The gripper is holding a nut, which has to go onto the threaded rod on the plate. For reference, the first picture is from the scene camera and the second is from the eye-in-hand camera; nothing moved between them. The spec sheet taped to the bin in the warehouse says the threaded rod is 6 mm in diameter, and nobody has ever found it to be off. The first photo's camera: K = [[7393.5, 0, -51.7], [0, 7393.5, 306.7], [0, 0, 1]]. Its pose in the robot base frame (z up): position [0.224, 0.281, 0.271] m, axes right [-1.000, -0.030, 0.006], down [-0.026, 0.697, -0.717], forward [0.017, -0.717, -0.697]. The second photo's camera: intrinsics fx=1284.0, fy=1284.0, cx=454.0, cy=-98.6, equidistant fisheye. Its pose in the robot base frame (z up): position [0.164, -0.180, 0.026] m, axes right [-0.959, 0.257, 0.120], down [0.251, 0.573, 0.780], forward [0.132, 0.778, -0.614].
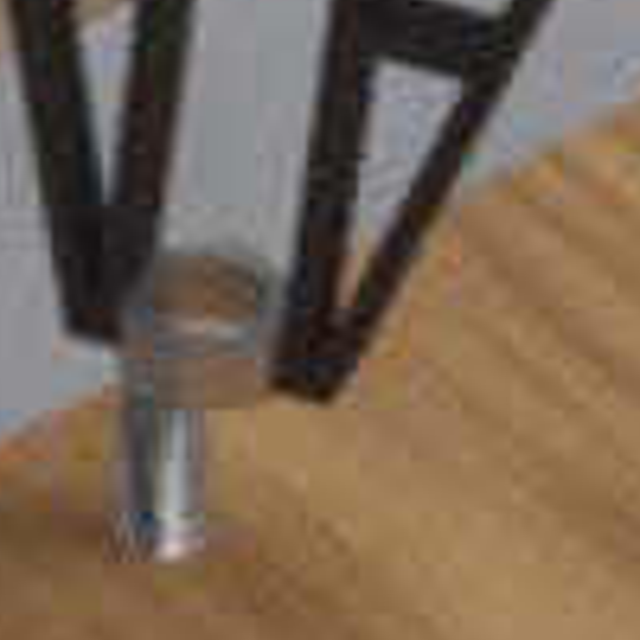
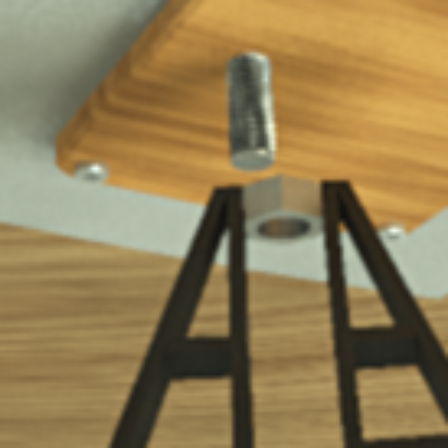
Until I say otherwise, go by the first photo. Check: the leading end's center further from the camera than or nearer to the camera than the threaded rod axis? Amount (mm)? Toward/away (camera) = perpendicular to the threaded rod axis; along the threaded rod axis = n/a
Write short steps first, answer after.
The first photo: leading end at [210, 358], threaded rod at [166, 363]
The second photo: leading end at [281, 192], threaded rod at [252, 162]
Let g be the gap along the axis, d the offset away from the first photo's camera, and s the offset to the right in the first photo
s ≈ 2.7 mm
In the first photo it looks 0.4 mm out along the axis: 0.71 g + 0.7 d = 0.4
In the second photo it looks 3.9 mm out along the axis: 0.89 g - 0.43 d - 0.16 s = 3.9
Solving: g = 3.5 mm, d = -2.9 mm
Answer: nearer, 2.9 mm
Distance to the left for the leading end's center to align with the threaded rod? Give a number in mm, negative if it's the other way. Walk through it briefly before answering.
Leading end at [210, 358], threaded rod at [166, 363]
Gap along the axis ≈ 3.5 mm
Pushed straight on, it lands at [208, 398]
Its miss has a component of 43.5 px to the right
Scale that way ≈ 16.28 px/mm
Offset = 43.5 / 16.28 = 2.7 mm
Answer: 2.7
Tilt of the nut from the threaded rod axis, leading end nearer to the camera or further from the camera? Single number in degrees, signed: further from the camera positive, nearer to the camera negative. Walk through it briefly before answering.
Leading end at [210, 358]
10 mm back along its center line: [215, 239]
If it were straight, that would be at [215, 239]
The difference has a component of 0.5 px further from the camera
At about 11.49 px/mm, that's 0.5 / 11.49 = 0.0 mm
Its rear end leans asin(0.0 / 10) = 0° that way
Answer: 0
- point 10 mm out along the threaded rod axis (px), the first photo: [170, 245]
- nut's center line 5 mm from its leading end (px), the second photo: [284, 227]
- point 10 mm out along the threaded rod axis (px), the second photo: [256, 233]
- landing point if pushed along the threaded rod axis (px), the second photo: [280, 167]
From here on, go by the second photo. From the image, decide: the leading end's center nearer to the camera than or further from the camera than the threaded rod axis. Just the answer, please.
further
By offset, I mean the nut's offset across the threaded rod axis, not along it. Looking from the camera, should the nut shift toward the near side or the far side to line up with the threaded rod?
Near side
